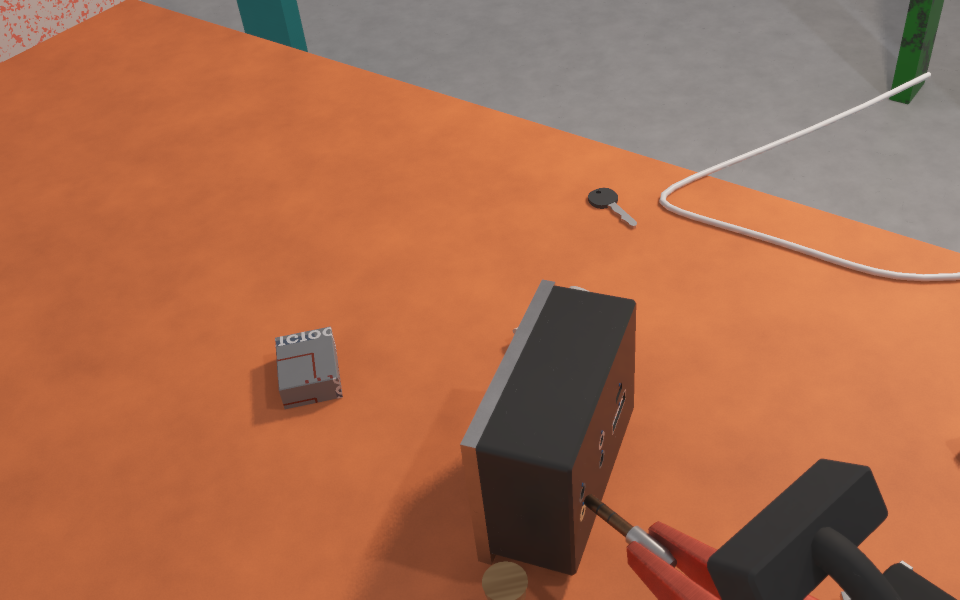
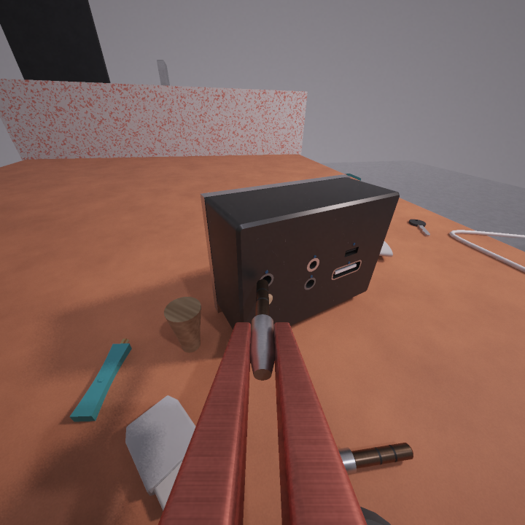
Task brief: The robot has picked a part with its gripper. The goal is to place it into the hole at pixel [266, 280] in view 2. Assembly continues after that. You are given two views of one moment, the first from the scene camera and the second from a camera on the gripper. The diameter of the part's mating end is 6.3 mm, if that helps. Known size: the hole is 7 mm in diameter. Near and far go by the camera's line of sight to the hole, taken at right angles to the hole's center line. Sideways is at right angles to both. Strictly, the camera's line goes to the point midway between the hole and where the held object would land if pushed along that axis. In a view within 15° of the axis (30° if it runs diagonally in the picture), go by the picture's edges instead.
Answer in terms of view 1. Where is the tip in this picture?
(587, 498)

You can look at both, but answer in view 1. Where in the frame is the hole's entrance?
(582, 492)

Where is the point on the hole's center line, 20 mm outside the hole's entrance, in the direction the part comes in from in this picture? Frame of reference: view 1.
(622, 502)

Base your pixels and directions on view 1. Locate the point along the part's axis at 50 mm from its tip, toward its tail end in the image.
(664, 560)

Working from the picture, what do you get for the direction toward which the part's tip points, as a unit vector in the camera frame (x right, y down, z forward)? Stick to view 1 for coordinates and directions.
[-0.63, -0.42, 0.66]

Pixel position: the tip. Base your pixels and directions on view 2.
(262, 283)

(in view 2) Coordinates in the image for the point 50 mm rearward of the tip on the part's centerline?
(262, 363)

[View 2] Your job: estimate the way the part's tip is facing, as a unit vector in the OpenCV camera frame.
[0.00, -0.49, 0.87]

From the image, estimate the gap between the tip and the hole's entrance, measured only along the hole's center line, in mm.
4 mm

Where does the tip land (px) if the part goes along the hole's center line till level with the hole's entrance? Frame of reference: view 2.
(258, 279)

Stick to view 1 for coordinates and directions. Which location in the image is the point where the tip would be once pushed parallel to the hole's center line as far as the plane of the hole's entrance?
(579, 496)

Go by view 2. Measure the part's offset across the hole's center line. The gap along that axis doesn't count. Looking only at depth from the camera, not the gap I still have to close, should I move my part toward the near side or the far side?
Toward the far side.

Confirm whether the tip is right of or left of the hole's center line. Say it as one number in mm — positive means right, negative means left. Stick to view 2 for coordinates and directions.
-2

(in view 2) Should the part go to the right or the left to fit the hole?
It should go to the right.

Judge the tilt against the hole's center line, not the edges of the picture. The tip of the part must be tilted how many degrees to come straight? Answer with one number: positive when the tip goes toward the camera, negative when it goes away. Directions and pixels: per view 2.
+21°

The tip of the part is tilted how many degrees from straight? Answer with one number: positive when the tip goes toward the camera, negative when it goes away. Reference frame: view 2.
-21°

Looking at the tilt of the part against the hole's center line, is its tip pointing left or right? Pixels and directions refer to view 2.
right

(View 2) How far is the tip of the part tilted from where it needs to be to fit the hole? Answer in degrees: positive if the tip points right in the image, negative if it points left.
+22°

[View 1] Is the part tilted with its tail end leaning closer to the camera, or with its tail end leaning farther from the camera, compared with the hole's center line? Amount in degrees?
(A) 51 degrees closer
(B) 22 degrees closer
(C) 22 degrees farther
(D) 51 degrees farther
B

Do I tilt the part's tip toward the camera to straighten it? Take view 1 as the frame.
Yes.
